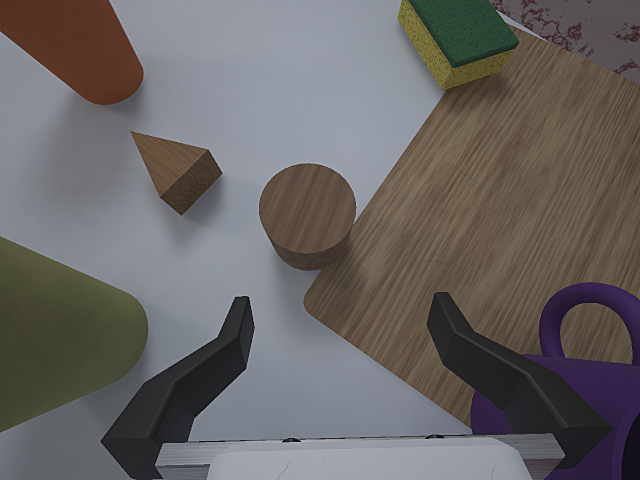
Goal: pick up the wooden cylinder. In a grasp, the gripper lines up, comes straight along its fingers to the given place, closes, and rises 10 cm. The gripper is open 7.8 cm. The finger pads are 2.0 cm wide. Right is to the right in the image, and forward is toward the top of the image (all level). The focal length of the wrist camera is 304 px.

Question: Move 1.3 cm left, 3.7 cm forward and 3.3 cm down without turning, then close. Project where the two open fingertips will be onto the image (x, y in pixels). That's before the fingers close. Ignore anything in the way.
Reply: (245, 250) and (380, 247)

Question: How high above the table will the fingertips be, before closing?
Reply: 3.4 cm

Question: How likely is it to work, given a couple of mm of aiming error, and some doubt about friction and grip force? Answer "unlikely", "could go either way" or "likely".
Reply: could go either way

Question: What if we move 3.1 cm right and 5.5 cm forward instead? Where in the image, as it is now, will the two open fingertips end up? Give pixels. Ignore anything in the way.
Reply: (323, 198) and (481, 195)

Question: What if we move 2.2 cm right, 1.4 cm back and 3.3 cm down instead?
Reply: (304, 343) and (451, 340)

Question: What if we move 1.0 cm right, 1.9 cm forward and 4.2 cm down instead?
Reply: (286, 285) and (419, 282)

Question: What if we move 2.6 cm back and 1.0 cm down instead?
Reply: (253, 374) and (428, 370)

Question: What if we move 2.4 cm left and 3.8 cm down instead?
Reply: (223, 317) and (363, 314)

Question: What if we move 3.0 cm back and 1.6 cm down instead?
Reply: (255, 381) and (424, 377)
